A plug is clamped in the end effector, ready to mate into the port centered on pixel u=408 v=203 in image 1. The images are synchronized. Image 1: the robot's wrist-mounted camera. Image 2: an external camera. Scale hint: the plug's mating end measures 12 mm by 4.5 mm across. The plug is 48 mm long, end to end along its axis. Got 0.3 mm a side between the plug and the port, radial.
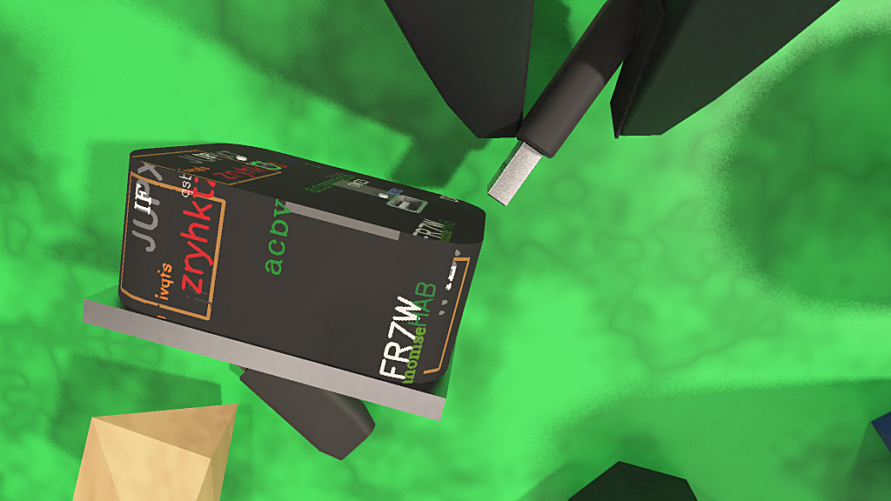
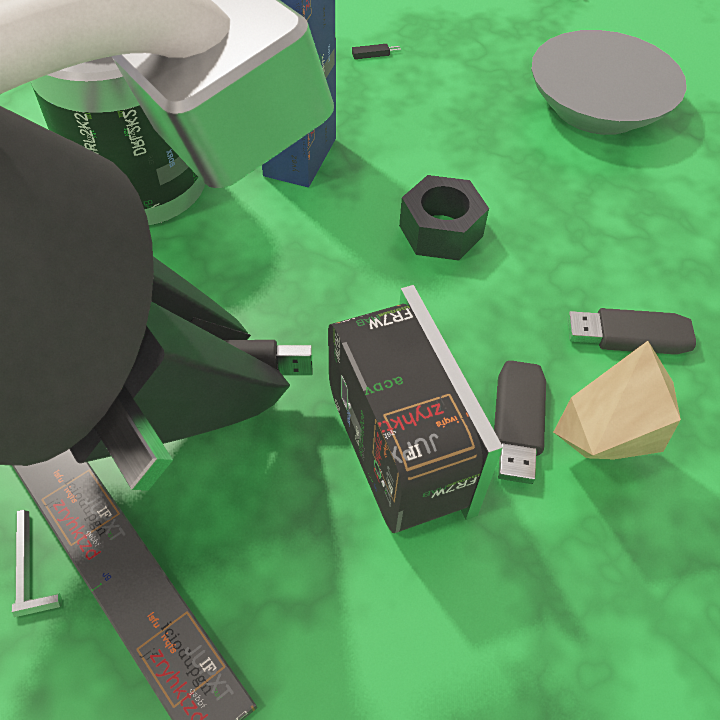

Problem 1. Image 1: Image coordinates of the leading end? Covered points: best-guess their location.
[495, 196]
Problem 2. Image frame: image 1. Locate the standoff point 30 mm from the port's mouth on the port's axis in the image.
[443, 51]
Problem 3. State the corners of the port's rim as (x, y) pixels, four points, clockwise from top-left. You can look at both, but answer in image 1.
[390, 204], [401, 195], [424, 201], [415, 211]
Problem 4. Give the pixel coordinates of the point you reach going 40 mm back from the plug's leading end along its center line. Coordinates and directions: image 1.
[622, 17]
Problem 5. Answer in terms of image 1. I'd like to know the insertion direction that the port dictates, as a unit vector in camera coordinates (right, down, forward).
[-0.24, 0.94, 0.26]
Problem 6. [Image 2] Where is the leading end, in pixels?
[312, 360]
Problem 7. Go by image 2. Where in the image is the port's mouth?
[344, 392]
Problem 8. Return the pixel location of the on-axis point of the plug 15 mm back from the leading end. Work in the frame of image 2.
[269, 360]
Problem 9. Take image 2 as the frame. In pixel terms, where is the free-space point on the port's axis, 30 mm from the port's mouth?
[258, 419]
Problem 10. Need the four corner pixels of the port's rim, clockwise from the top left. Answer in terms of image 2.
[341, 376], [347, 388], [346, 408], [341, 396]
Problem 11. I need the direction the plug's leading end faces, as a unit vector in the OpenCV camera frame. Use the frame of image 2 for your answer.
[1.00, -0.01, 0.01]
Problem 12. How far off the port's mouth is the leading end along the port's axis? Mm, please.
5.8 mm
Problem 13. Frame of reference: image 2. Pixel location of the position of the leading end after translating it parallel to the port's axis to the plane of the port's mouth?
[327, 355]
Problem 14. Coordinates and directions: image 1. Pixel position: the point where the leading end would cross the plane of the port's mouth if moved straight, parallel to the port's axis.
[488, 223]
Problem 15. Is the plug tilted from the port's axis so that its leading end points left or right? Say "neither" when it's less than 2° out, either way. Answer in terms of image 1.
left
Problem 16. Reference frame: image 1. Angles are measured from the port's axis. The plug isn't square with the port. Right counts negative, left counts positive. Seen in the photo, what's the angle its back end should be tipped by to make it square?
20°
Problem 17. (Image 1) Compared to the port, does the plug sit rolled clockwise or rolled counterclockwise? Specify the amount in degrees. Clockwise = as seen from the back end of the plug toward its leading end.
counterclockwise, 1°
